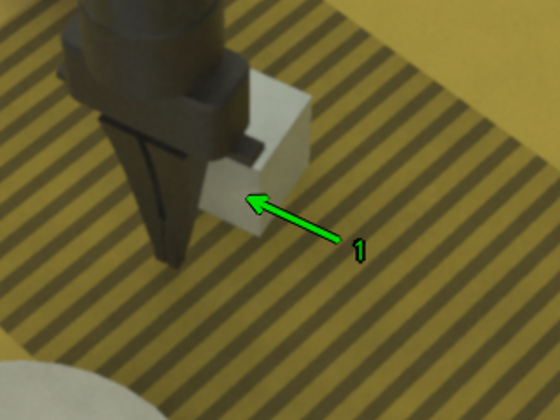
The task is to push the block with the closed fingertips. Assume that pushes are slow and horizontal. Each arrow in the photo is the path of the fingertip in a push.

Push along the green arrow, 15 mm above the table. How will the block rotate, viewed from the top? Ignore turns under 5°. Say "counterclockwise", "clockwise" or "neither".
clockwise
